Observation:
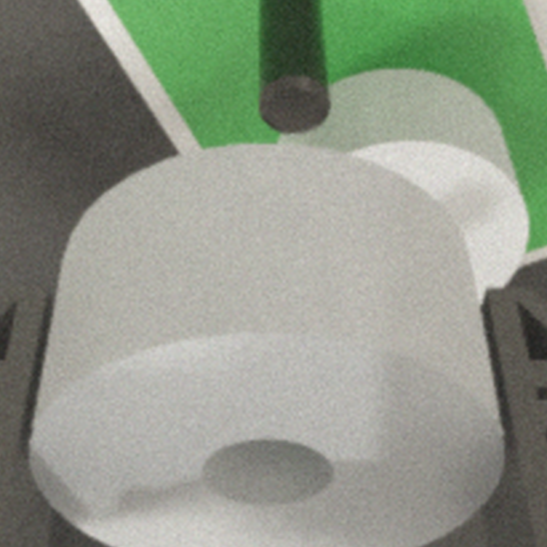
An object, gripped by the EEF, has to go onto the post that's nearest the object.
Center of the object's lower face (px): (267, 289)
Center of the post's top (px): (294, 111)
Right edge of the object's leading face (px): (469, 285)
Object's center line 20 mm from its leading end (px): (267, 461)
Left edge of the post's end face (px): (267, 112)
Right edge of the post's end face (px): (321, 110)
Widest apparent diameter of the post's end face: 54 px
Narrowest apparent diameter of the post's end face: 45 px
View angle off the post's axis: 34.6°
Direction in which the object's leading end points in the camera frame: [0.00, -0.71, 0.70]
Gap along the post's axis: 32.1 mm
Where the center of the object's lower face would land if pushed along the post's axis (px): (266, 113)
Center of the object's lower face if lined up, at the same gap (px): (302, 286)
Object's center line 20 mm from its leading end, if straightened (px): (268, 446)
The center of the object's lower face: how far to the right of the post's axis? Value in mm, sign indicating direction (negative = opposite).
-3.7
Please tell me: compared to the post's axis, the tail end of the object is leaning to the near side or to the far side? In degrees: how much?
Far side, 6.7°
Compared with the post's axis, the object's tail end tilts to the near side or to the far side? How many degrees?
Far side, 6.7°
